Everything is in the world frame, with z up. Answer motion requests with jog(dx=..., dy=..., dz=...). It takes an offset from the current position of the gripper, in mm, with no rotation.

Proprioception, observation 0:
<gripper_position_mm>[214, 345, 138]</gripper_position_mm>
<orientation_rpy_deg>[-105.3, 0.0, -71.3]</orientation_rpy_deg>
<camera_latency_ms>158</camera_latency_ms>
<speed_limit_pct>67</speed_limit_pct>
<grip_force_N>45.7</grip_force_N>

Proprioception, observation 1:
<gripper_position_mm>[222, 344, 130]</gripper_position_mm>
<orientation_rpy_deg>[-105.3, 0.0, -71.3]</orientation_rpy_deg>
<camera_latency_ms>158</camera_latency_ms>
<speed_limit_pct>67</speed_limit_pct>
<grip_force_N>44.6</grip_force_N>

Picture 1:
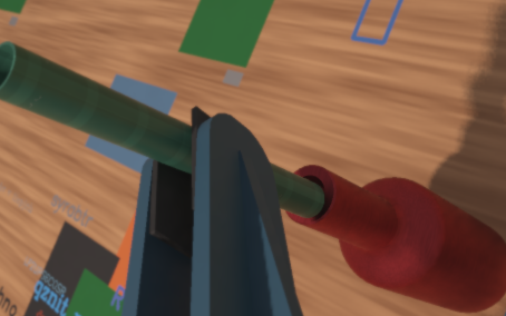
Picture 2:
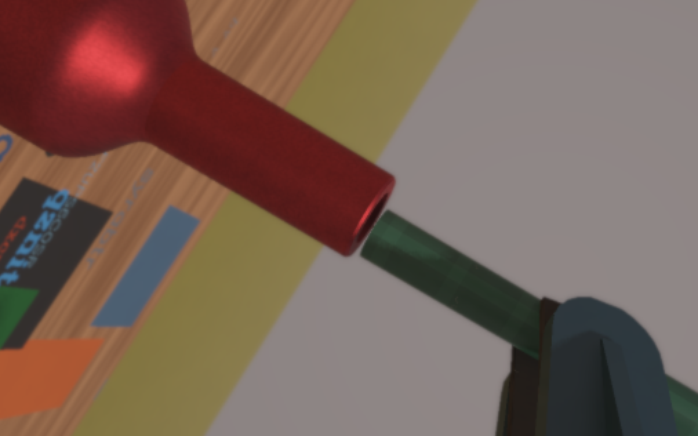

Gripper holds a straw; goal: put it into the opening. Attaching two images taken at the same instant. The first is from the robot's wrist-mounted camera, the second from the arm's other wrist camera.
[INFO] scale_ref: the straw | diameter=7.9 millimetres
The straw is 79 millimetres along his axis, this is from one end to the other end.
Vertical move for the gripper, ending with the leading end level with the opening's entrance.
jog(dx=0, dy=0, dz=-1)
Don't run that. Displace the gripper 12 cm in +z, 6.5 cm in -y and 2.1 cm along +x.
jog(dx=21, dy=-65, dz=120)
